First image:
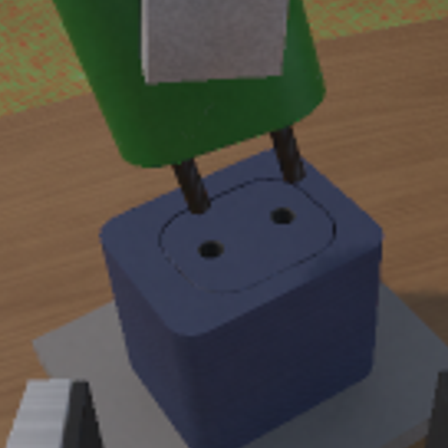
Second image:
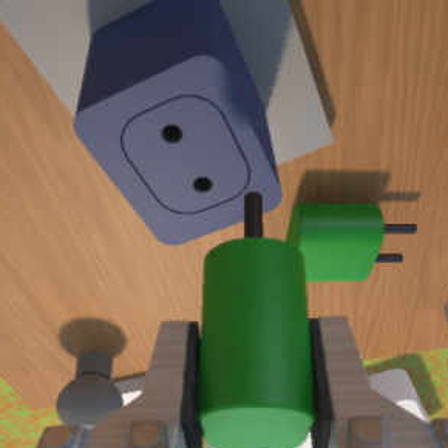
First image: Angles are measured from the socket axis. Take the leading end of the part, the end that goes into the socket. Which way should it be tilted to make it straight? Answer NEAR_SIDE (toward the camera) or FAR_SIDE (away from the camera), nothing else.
FAR_SIDE

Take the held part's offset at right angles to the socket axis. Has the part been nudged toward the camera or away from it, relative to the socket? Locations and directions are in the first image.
Toward it

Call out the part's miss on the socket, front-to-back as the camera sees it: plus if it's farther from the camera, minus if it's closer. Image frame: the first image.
-16 mm

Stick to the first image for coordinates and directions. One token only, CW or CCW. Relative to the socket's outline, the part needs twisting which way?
CCW

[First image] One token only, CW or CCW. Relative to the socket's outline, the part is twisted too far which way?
CW

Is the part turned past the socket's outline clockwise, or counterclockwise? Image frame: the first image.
clockwise

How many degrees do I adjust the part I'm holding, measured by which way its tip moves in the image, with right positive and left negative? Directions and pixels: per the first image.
-11.8°
